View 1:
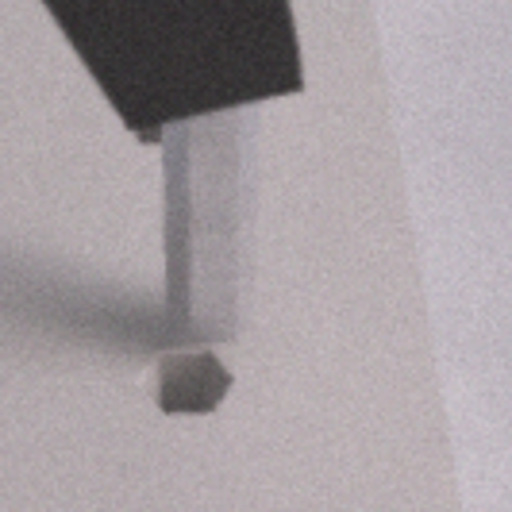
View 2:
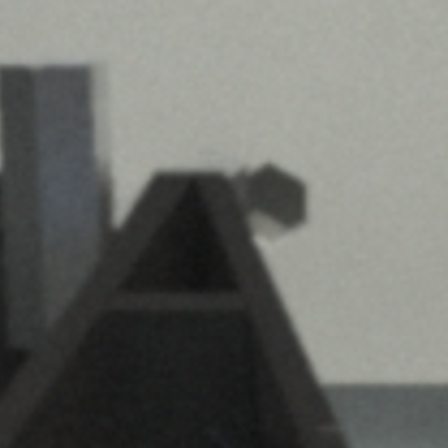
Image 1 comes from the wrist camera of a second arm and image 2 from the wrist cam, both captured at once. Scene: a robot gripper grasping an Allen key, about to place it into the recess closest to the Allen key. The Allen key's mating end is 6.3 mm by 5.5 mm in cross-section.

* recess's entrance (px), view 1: [185, 381]
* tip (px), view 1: [210, 317]
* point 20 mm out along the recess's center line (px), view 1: [184, 170]
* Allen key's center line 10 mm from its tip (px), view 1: [210, 214]
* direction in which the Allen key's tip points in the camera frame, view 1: [-0.02, 0.58, 0.81]
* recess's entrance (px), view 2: [269, 205]
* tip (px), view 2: [213, 184]
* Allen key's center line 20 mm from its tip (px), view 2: [143, 231]
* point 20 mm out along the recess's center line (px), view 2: [210, 253]
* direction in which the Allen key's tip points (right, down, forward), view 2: [0.00, -0.16, 0.99]
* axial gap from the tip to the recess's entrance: 2.3 mm
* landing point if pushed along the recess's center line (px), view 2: [219, 179]
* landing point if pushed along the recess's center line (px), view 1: [210, 339]
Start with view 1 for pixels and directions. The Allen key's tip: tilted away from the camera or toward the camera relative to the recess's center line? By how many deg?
0°
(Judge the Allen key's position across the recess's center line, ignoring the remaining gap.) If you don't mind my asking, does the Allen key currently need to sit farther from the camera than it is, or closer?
closer
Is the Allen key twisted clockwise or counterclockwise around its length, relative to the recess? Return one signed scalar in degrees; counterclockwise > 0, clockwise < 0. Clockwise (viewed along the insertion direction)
0
